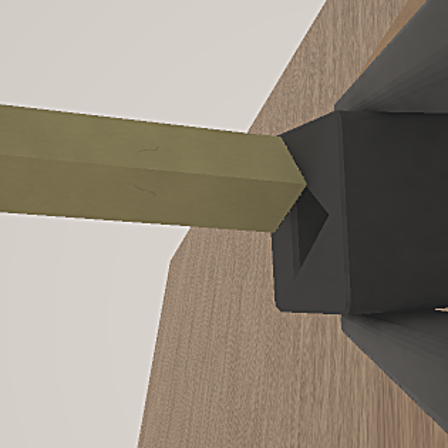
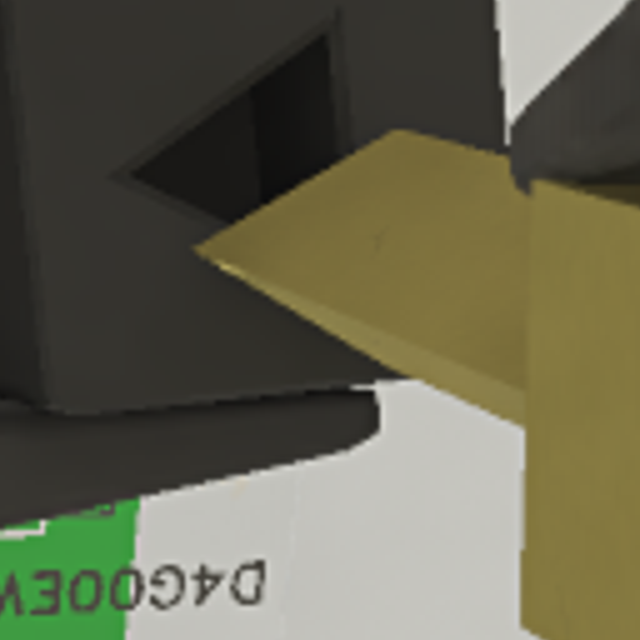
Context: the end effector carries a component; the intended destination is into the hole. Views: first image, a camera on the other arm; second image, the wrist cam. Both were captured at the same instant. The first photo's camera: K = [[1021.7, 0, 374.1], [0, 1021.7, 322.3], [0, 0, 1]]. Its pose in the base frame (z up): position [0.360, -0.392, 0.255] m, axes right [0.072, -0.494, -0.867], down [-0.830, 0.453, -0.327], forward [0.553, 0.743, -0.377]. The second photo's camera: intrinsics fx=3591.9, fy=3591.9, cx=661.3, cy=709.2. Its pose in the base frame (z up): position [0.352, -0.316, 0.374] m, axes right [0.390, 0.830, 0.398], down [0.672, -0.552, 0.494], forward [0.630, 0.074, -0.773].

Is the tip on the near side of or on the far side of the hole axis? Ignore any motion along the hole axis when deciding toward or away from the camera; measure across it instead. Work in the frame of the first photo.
far side
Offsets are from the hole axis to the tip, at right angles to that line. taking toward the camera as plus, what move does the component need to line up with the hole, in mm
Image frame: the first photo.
+2.3 mm
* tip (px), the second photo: [325, 248]
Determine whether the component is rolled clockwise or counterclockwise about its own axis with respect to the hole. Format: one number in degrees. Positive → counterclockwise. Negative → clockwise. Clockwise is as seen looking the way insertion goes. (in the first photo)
-5
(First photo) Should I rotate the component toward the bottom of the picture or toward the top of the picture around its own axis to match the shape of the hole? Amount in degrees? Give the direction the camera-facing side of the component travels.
5° up
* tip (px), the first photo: [289, 185]
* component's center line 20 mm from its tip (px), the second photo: [459, 299]
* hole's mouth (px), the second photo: [273, 163]
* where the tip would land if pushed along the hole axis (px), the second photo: [321, 248]
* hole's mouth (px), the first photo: [302, 219]
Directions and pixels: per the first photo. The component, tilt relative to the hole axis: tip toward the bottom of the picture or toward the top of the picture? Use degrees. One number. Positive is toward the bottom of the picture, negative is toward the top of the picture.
6
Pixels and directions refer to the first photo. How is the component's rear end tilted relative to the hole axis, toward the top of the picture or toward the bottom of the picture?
up
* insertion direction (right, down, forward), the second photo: [-0.37, -0.13, 0.92]
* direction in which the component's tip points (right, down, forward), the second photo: [-0.37, -0.22, 0.90]
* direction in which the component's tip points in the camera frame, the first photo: [0.91, 0.03, 0.42]
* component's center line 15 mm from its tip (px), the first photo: [164, 173]
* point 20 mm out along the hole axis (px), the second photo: [401, 157]
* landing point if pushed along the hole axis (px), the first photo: [295, 185]
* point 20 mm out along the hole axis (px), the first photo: [131, 224]
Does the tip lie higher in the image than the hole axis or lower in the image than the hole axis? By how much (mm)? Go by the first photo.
4.1 mm higher
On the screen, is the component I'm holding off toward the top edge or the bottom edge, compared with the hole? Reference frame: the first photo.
top
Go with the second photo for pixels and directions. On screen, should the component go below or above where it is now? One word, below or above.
above
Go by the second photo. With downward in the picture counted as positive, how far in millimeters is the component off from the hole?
+4.1 mm
